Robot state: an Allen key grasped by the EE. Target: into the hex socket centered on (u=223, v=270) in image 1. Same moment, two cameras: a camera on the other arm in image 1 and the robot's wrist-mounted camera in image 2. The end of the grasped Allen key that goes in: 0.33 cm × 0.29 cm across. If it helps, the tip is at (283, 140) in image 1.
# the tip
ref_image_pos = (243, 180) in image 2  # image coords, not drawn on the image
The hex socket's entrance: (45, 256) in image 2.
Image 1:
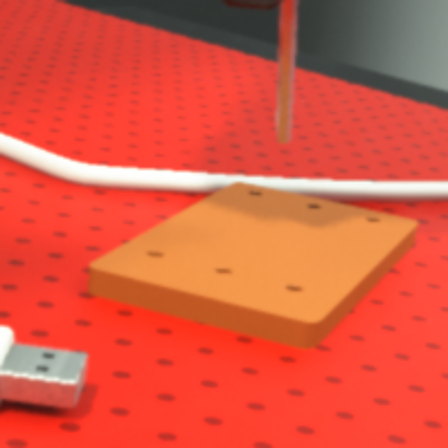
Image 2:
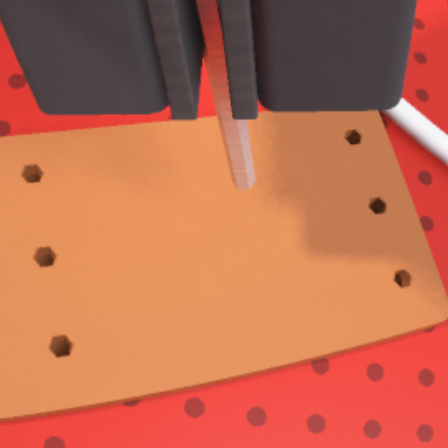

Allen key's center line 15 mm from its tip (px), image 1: (286, 72)
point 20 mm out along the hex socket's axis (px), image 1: (238, 168)
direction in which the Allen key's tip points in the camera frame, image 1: [0.02, 0.66, 0.75]
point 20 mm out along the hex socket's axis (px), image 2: (46, 207)
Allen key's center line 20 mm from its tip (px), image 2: (231, 118)
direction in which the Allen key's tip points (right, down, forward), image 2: [0.05, 0.46, 0.89]
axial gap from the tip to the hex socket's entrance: 20.5 mm
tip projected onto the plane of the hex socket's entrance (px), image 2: (211, 231)
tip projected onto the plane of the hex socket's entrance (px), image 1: (268, 237)
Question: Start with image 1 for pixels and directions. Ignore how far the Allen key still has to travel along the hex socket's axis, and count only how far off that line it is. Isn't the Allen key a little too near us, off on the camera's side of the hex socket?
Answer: No
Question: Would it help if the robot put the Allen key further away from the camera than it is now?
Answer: No
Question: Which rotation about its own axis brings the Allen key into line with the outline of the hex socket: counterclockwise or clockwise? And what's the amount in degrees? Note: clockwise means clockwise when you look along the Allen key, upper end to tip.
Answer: 15.7 degrees counterclockwise
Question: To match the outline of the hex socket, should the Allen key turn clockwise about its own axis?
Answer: no
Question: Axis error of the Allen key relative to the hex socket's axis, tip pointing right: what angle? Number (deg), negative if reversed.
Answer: 6.2
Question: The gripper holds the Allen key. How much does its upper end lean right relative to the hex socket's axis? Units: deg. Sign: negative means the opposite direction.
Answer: -6.2
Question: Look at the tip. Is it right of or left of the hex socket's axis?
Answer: right
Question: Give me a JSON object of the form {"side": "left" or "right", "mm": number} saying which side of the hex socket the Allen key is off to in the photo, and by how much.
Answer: {"side": "right", "mm": 8.0}
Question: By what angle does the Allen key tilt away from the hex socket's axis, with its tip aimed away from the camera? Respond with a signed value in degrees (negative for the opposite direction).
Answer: 19.0
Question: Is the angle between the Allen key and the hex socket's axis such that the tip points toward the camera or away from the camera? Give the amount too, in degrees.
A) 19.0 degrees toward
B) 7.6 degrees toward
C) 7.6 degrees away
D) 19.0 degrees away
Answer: D
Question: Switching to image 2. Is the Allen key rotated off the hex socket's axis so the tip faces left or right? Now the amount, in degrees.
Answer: 17.4 degrees right
